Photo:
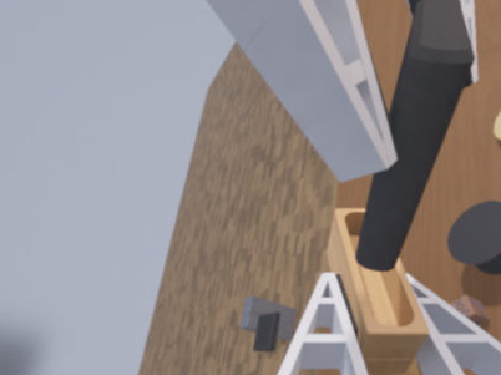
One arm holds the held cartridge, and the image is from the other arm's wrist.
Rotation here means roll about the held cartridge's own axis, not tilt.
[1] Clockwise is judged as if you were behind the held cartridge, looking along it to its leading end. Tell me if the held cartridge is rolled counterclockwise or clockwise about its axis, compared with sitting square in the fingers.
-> Counterclockwise
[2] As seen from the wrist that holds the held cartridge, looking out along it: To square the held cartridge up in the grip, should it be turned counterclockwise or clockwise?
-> Clockwise
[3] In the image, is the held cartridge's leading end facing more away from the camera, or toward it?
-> Away
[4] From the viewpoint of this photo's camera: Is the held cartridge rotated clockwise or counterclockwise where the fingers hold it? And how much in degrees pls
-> Counterclockwise, 18°
